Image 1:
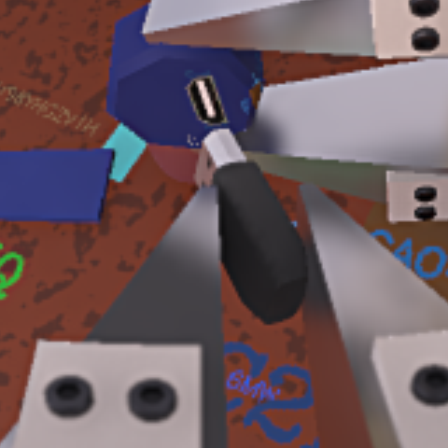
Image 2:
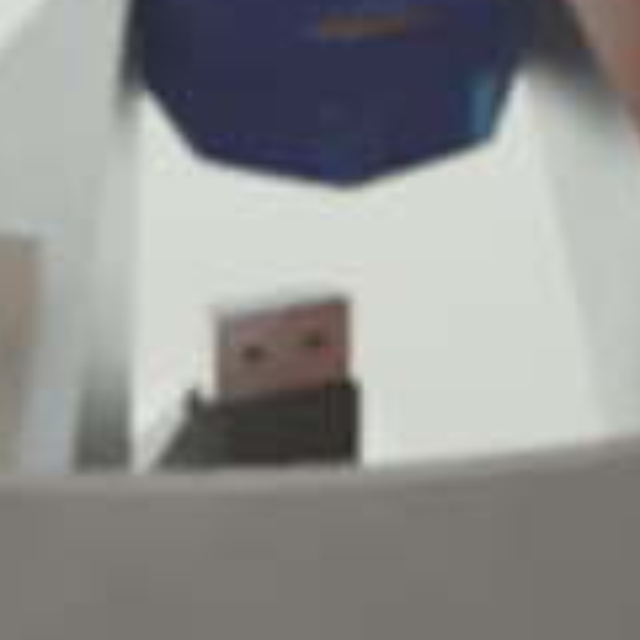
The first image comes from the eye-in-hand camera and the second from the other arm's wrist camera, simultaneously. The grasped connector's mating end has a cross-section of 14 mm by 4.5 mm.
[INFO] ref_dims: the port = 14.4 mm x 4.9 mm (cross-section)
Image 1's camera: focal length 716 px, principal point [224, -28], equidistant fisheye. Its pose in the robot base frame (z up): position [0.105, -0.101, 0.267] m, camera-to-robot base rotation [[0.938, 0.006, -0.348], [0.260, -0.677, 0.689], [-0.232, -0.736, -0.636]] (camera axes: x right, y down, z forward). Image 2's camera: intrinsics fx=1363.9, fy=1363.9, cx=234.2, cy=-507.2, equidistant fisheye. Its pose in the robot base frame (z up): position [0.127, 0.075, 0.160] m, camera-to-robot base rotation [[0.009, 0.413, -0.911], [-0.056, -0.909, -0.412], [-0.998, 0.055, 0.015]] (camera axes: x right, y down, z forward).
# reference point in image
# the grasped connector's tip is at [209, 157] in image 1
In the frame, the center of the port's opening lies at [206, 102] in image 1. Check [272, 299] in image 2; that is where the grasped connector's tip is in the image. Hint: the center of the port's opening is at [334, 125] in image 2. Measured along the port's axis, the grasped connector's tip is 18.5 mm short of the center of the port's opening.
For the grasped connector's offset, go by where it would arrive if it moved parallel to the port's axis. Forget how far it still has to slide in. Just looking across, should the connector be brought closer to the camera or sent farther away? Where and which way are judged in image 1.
farther away
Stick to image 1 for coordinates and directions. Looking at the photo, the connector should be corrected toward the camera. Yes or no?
No
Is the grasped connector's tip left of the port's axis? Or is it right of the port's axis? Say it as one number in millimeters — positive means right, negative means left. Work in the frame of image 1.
0
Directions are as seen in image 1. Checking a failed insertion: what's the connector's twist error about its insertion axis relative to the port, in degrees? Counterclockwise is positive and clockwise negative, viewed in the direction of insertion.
-24.8°
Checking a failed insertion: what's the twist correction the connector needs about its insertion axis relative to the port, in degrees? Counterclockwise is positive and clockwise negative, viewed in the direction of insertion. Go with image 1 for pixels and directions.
24.8°
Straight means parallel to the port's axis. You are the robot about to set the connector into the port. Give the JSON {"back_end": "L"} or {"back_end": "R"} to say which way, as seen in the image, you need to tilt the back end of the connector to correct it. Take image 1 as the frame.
{"back_end": "L"}
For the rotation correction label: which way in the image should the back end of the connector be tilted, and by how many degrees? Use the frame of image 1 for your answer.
Left, 20.4°
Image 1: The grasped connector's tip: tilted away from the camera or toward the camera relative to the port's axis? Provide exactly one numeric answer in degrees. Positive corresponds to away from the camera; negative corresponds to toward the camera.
6.1
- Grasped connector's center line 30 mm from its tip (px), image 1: [278, 285]
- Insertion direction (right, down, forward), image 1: [-0.02, -0.63, 0.78]
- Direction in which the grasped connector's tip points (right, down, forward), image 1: [-0.37, -0.51, 0.78]
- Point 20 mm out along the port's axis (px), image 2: [333, 296]
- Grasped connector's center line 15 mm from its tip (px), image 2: [273, 440]
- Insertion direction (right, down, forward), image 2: [-0.03, -0.99, -0.12]
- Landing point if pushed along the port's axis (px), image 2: [268, 139]
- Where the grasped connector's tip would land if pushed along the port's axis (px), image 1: [208, 82]
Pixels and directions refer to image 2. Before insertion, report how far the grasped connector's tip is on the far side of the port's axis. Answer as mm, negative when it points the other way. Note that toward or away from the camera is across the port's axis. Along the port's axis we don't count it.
-2
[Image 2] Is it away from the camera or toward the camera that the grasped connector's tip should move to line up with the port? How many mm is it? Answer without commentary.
Away, 2 mm
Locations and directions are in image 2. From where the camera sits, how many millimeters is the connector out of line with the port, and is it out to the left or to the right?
6 mm, to the left
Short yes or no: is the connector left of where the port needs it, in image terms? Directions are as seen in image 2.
Yes
